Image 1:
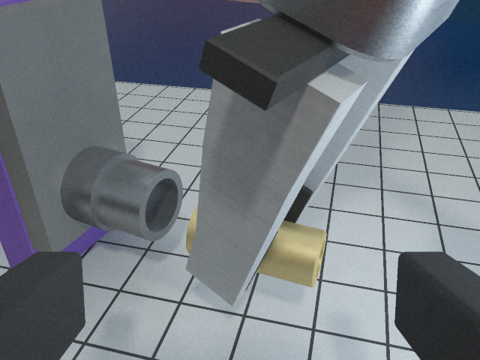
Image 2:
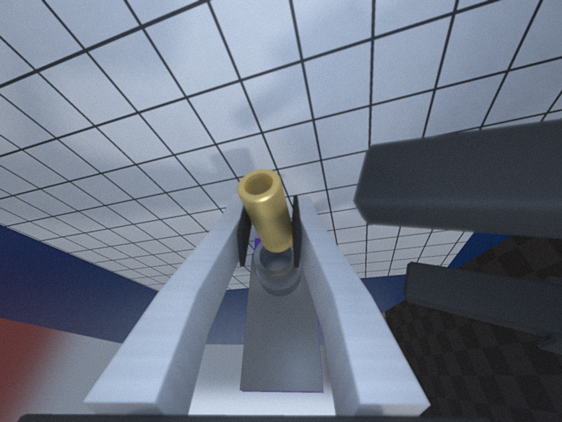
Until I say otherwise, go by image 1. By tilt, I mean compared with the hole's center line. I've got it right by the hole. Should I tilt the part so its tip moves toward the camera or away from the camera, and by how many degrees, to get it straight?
Tip away from the camera, 5°
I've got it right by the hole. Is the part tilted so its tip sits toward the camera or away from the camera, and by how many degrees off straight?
Tip toward the camera, 5°
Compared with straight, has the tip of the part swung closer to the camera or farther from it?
closer
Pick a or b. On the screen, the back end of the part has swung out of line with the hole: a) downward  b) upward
b
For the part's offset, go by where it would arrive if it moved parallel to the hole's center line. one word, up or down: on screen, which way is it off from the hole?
down
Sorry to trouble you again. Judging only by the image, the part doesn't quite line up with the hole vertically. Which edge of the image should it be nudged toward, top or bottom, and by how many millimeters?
Top, 4 mm
